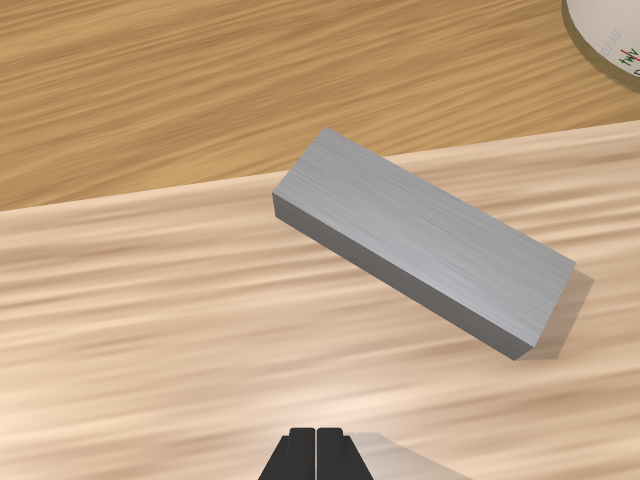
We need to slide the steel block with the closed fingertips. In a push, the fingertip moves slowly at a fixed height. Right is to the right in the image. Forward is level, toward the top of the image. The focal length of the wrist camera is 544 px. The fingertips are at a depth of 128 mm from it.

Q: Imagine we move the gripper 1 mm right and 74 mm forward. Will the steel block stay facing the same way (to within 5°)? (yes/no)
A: no

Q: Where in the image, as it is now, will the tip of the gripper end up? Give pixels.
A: (320, 191)

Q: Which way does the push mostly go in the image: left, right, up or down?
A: up

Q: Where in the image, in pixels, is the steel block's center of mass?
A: (415, 238)

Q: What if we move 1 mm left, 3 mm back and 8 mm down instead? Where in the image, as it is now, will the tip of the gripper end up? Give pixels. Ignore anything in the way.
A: (313, 479)

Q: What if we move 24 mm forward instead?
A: (316, 362)
